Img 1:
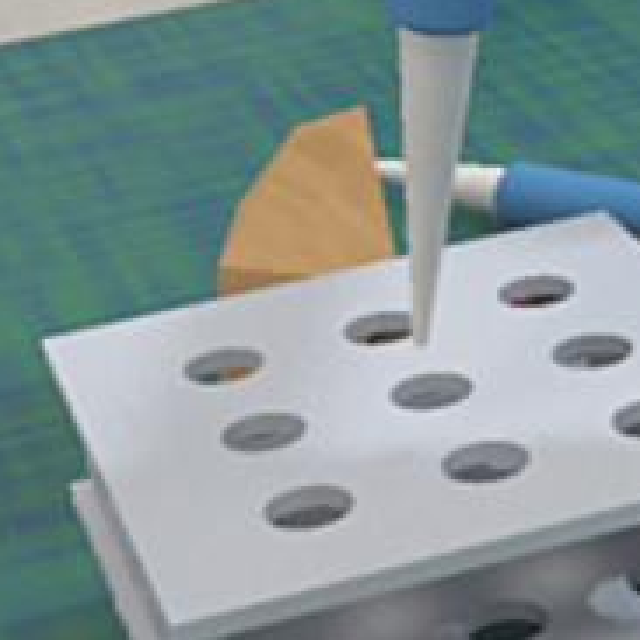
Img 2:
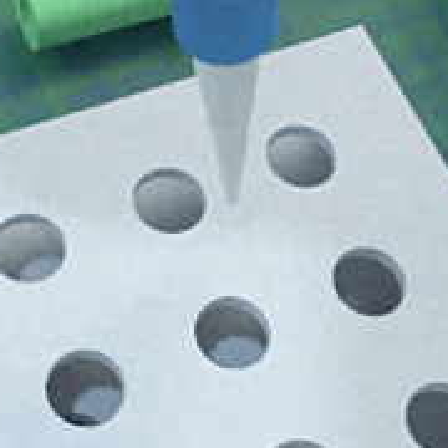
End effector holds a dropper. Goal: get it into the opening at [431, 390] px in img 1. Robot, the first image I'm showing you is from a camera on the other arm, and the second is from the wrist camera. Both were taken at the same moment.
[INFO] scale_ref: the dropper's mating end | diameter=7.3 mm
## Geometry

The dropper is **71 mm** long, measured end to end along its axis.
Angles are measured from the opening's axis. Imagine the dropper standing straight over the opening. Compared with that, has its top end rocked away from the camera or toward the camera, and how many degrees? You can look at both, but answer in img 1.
Toward the camera, 2 degrees.

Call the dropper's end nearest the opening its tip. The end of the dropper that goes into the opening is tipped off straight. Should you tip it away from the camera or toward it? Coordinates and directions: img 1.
toward
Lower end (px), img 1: (420, 343)
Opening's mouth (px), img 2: (232, 332)

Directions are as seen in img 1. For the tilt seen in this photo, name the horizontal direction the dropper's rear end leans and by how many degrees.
Right, 10°

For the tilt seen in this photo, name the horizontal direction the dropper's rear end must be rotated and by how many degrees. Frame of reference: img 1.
Left, 10°

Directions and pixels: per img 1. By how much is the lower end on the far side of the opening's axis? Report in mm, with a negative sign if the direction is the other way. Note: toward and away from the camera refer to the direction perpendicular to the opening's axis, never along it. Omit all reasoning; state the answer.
-10.8

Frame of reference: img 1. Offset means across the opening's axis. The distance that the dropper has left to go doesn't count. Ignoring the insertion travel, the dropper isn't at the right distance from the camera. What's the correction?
Move it farther from the camera.
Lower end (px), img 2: (232, 199)
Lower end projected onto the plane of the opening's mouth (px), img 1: (432, 439)
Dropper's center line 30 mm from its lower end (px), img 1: (437, 45)
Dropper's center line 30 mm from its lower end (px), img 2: (226, 42)
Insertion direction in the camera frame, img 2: [-0.14, 0.62, 0.77]
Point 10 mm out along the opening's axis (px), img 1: (419, 300)
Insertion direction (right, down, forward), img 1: [0.09, 0.91, 0.39]
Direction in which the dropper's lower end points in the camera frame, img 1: [-0.08, 0.91, 0.40]
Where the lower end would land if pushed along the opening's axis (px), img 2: (218, 243)
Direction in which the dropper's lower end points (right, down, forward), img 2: [0.04, 0.63, 0.78]
